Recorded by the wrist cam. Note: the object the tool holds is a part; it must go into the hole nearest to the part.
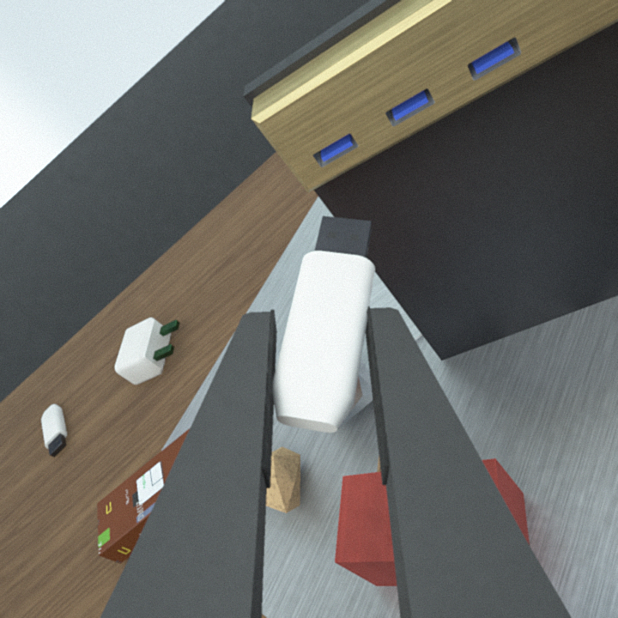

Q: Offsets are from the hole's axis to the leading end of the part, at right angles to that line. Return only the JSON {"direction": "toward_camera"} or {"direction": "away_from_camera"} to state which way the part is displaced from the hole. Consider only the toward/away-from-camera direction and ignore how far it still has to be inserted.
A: {"direction": "away_from_camera"}

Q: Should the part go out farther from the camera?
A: No

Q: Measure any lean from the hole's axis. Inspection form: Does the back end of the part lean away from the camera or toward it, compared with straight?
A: The back end leans 12.0° away from the camera.

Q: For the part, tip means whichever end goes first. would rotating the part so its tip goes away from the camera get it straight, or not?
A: yes

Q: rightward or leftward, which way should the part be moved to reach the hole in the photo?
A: leftward

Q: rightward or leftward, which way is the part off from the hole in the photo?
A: rightward

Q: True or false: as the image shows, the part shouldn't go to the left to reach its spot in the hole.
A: False

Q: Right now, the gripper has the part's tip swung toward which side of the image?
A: Right

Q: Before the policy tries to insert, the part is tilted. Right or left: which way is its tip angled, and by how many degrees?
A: Right, 13.3 degrees

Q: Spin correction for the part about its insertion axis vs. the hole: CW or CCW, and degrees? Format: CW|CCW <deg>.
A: CCW 30.5

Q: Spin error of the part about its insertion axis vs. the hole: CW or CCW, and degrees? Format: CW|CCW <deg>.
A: CW 30.5

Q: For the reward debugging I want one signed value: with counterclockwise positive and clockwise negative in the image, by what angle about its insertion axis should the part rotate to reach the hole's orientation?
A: 30.5°
